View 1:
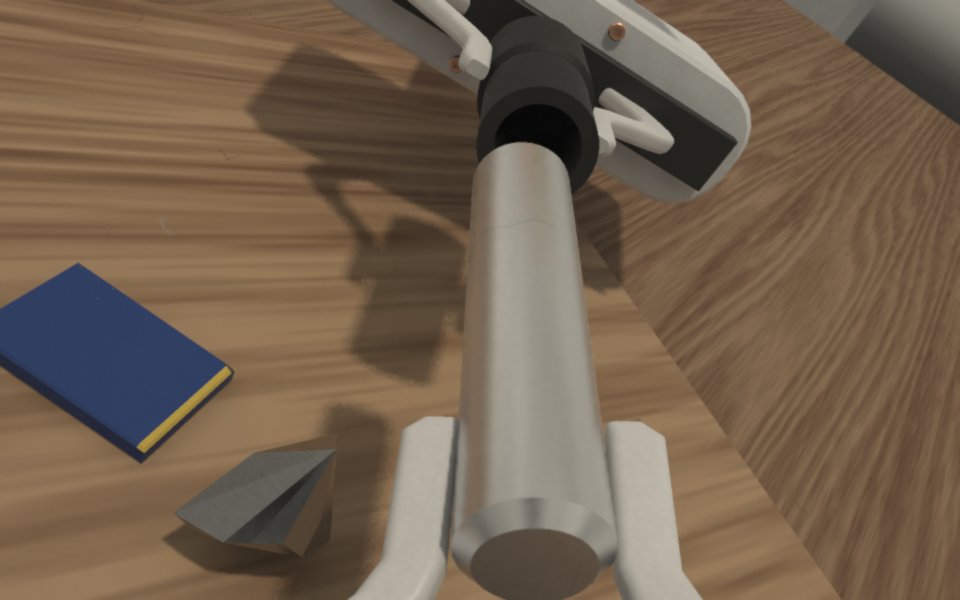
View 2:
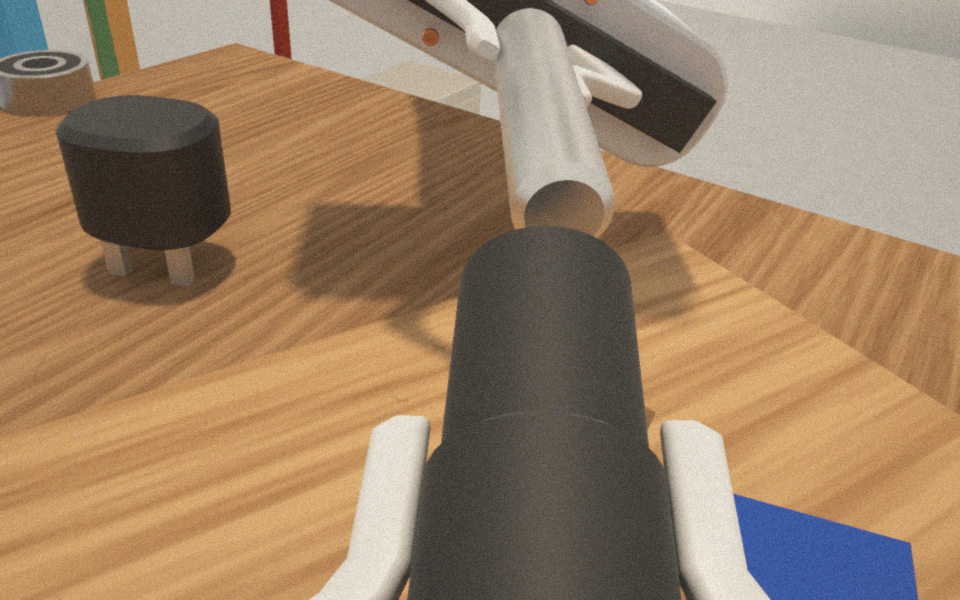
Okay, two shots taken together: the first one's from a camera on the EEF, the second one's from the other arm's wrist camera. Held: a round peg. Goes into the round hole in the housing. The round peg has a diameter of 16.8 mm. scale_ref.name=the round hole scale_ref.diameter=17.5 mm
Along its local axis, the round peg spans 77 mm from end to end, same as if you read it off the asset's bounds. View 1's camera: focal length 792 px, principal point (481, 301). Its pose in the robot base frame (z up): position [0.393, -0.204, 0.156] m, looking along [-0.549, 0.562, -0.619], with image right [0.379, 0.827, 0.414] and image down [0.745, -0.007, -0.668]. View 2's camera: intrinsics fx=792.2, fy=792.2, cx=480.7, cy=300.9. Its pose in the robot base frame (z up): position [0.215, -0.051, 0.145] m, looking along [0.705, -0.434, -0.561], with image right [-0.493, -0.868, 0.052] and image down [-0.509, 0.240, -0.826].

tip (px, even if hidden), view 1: (520, 180)
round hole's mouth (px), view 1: (537, 147)
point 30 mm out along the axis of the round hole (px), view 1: (539, 209)
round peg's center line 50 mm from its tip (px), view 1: (527, 379)
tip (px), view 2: (564, 215)
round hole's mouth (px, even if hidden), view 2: (544, 292)
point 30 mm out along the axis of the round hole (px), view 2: (545, 168)
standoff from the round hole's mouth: 18.9 mm
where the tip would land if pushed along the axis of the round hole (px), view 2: (566, 298)
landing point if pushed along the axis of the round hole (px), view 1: (521, 145)
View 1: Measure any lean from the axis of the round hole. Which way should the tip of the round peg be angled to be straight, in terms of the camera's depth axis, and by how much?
Away from the camera, 8°
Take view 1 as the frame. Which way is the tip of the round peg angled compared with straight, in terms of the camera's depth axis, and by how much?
Toward the camera, 8°
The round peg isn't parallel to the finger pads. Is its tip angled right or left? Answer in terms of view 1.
left
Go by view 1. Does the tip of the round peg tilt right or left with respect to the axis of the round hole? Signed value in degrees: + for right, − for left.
-1
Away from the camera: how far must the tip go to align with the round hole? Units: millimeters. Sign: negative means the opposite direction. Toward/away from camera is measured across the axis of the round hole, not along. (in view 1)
0.6
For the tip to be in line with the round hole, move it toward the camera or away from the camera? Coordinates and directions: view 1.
away
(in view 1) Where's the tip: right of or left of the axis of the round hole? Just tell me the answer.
left
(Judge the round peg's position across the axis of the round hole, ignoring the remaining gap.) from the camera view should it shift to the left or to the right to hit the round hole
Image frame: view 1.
to the right
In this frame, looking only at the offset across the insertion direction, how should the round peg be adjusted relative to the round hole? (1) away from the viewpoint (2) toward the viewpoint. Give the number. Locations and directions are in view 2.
2
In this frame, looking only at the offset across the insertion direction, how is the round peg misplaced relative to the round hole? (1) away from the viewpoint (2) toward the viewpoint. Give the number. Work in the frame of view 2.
1
